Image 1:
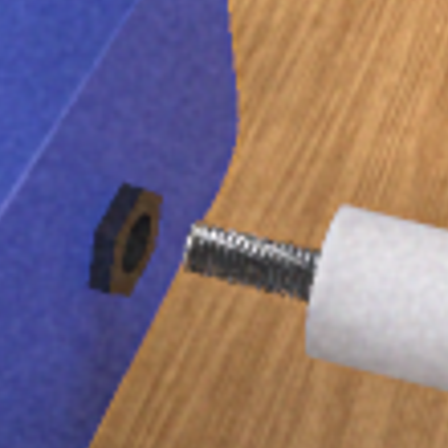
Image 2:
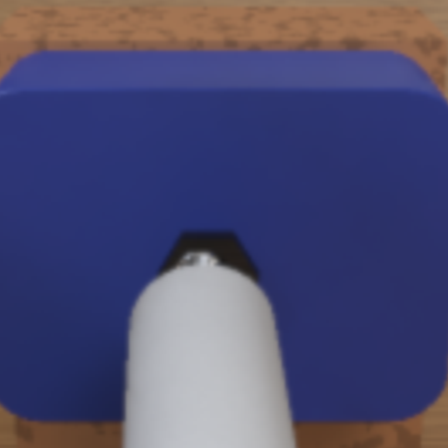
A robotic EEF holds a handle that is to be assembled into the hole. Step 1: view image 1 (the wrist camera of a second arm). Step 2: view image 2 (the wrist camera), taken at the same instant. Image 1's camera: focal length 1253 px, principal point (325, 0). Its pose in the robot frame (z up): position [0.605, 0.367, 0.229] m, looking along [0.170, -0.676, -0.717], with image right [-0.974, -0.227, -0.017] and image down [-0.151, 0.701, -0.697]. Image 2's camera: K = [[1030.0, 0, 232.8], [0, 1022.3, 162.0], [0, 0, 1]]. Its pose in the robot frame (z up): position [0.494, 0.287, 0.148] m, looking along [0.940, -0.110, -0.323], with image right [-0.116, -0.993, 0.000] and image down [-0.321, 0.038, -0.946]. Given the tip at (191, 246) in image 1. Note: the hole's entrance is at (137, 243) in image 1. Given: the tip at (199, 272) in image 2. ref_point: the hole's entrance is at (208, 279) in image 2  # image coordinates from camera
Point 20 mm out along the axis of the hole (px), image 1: (261, 281)
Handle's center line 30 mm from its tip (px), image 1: (394, 296)
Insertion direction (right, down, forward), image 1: [-0.94, -0.23, 0.25]
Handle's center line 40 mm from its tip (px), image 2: (206, 401)
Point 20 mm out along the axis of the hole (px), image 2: (205, 333)
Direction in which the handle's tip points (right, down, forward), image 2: [-0.05, -0.32, 0.95]
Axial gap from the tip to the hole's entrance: 10.1 mm
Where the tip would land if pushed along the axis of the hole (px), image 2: (200, 248)
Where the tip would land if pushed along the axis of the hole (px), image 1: (128, 226)
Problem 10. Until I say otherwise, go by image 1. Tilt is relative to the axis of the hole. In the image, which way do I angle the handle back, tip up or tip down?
Tip up
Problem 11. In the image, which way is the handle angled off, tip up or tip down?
Tip down
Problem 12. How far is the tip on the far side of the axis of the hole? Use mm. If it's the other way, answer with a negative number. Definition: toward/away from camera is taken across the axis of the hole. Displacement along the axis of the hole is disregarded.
-5.9
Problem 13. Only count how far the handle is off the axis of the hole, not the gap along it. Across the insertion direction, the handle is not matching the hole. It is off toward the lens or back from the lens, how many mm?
Toward the lens, 5.9 mm.
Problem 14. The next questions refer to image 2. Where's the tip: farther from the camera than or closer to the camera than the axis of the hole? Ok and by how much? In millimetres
Closer, 6.0 mm
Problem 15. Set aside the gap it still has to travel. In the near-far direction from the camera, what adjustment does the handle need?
Move it farther from the camera.
